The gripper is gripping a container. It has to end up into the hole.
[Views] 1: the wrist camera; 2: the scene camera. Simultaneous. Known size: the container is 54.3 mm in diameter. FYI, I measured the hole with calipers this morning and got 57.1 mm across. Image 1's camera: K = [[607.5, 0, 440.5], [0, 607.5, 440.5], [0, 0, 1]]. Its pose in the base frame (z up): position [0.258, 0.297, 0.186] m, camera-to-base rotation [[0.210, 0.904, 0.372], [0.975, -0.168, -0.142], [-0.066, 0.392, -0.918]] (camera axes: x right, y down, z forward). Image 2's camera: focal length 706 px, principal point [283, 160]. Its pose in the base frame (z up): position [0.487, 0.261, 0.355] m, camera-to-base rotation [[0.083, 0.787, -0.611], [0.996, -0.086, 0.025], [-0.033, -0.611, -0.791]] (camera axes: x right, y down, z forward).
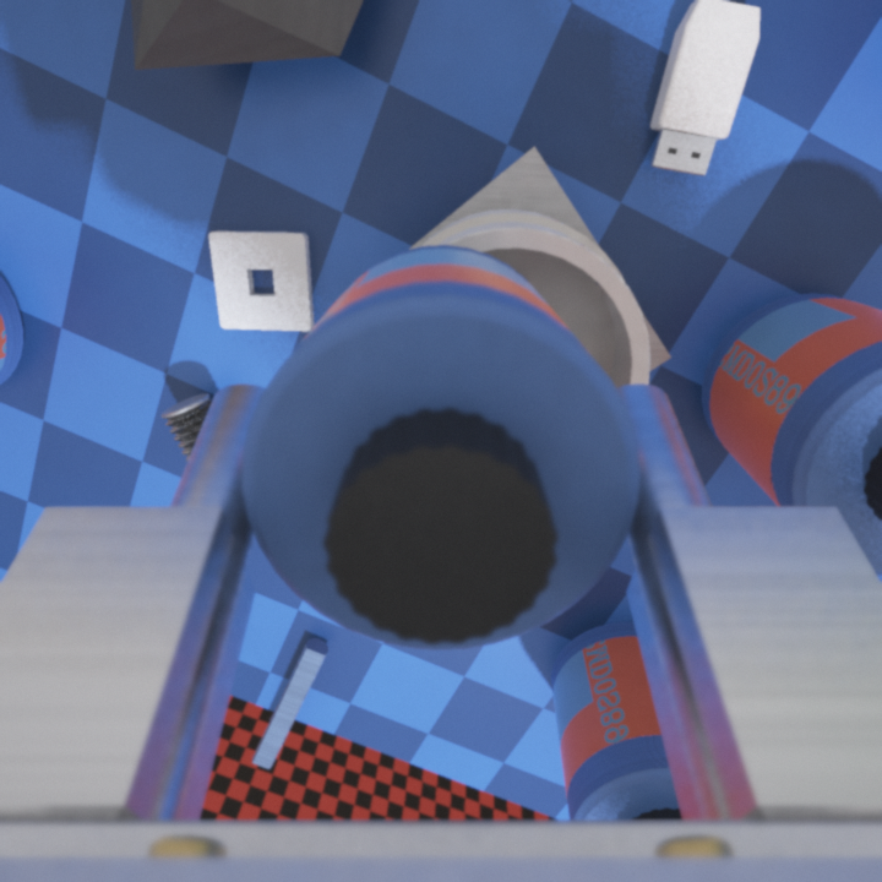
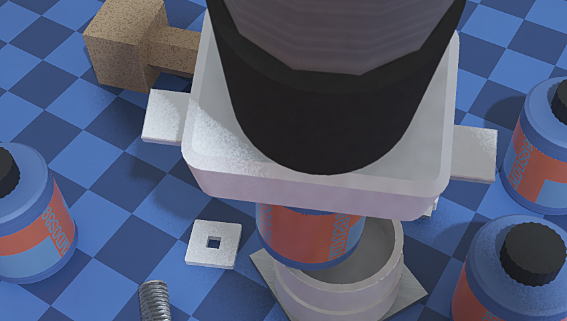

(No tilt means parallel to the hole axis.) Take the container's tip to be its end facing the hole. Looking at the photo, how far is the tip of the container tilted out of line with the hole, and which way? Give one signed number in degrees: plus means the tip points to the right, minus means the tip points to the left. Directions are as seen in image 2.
-4°
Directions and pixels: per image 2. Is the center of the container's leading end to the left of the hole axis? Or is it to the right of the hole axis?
Left
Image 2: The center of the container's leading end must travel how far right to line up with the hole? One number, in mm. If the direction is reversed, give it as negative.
15.3
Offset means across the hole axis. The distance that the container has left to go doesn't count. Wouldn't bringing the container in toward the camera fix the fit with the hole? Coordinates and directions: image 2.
Yes
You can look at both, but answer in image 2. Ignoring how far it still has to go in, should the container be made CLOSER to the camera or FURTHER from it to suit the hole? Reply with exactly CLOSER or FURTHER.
CLOSER
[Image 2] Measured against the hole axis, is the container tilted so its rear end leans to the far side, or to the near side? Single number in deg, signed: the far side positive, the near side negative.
0
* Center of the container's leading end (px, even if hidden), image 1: [440, 366]
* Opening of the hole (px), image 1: [507, 375]
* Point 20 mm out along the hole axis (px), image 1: [511, 403]
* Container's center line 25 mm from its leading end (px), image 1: [440, 402]
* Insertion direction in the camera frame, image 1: [0.07, -0.39, 0.92]
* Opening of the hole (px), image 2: [338, 233]
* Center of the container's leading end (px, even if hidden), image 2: [308, 225]
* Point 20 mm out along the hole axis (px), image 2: [340, 212]
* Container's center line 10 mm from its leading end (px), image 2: [310, 214]
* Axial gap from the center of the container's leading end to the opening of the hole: 1.8 mm
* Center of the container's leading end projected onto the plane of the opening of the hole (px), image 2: [308, 227]
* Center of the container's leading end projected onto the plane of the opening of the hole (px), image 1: [441, 364]
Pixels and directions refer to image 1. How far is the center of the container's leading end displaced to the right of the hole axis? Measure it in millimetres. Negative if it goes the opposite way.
-15.6
